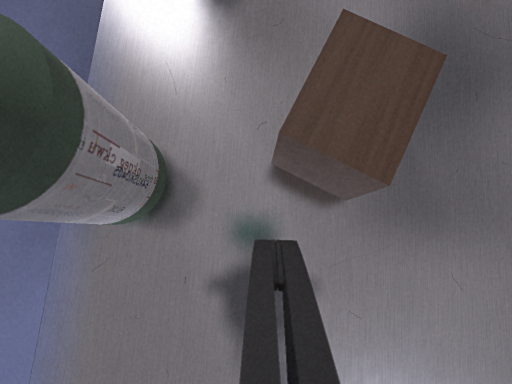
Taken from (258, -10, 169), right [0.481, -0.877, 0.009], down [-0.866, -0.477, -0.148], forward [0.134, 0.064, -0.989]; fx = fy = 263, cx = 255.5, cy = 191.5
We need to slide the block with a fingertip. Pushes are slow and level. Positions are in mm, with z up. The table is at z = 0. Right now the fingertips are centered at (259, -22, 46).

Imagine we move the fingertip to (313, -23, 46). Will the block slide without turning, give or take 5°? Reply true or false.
true

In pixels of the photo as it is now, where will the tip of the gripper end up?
(331, 144)
